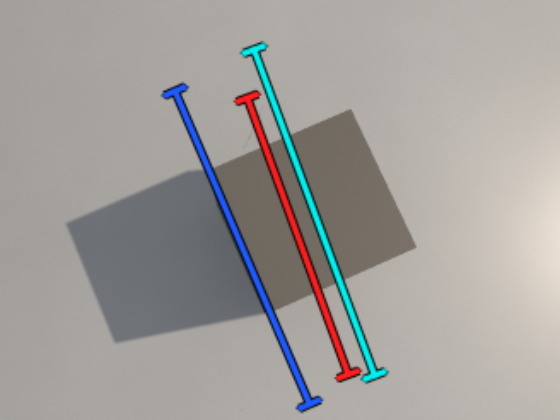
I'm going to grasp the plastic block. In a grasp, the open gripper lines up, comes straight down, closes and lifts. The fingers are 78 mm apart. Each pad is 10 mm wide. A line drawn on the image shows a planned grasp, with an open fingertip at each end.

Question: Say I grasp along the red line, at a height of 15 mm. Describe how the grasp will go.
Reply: It's held firmly, and lifts cleanly.
